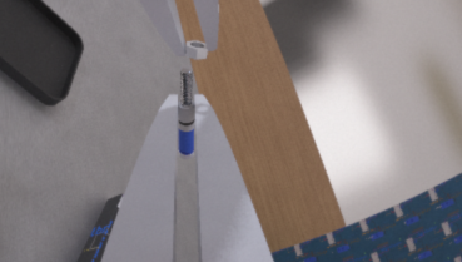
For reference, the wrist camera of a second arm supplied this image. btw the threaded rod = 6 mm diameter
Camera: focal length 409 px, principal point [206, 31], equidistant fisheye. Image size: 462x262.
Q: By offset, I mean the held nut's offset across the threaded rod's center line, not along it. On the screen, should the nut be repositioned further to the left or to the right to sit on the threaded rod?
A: It should be repositioned further to the left.
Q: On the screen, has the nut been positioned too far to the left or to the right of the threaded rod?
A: It has been positioned too far to the right.
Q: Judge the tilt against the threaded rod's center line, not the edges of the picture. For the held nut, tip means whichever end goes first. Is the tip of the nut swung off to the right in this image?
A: No.
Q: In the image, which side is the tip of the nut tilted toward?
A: Left
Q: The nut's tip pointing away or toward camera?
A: toward
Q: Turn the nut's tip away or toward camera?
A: away
